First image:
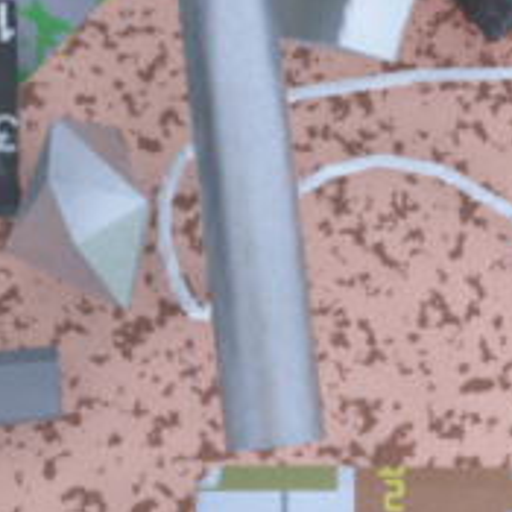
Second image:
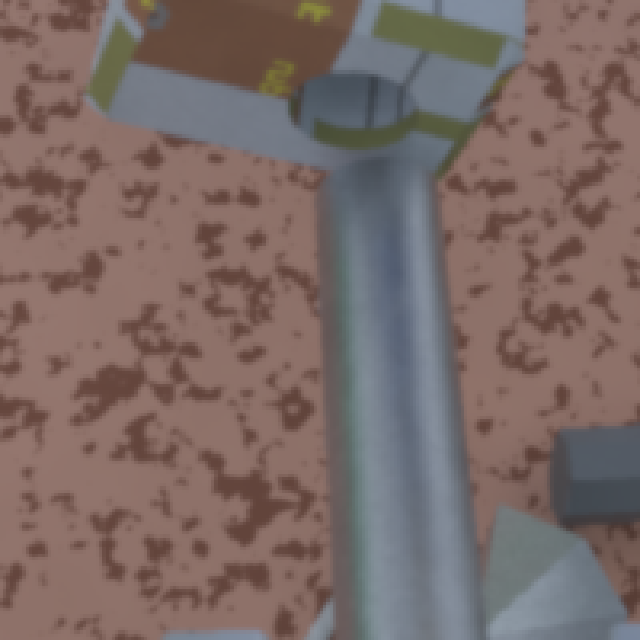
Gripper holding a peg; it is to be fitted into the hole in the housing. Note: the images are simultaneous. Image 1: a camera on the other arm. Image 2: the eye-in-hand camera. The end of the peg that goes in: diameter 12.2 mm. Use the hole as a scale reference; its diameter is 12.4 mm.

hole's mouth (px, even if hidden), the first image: (319, 468)
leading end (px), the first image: (276, 445)
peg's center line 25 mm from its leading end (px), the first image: (253, 239)
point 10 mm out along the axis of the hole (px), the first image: (320, 379)
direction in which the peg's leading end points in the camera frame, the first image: [0.12, 0.99, -0.10]
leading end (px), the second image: (377, 195)
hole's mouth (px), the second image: (354, 111)
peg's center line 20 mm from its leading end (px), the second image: (390, 368)
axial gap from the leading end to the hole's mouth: 2.9 mm
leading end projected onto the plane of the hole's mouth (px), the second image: (379, 171)
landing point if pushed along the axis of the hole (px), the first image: (275, 470)
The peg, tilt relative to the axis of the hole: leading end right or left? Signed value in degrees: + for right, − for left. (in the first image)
+7
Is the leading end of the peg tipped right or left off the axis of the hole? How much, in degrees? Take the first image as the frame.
7° right
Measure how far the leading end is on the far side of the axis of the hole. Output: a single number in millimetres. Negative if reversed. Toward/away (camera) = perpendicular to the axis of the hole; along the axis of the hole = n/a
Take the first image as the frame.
+8.6
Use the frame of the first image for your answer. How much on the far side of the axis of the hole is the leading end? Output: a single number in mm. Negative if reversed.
+8.6
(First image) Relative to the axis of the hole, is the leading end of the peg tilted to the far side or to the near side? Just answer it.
far side
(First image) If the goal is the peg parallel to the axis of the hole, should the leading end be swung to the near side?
yes
